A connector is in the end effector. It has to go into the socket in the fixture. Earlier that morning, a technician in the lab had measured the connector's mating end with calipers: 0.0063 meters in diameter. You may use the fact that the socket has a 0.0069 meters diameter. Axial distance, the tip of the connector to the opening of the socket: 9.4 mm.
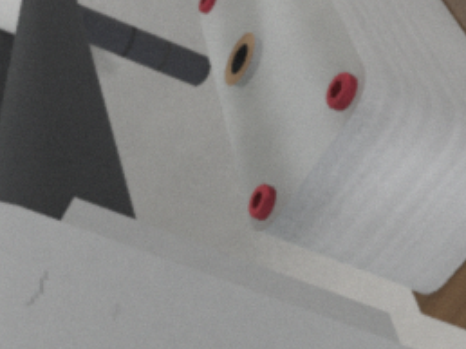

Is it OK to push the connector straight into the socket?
Not yet. Move the connector 5 mm up in the image and 10 mm farther from the camera. Then guide it straight in.
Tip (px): (205,73)
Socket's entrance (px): (239,59)
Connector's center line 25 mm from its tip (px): (89,25)
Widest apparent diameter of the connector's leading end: 23 px
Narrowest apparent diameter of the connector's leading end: 8 px
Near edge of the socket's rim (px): (245,61)
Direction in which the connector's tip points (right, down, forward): [0.91, 0.36, 0.20]
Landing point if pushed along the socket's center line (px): (247,90)
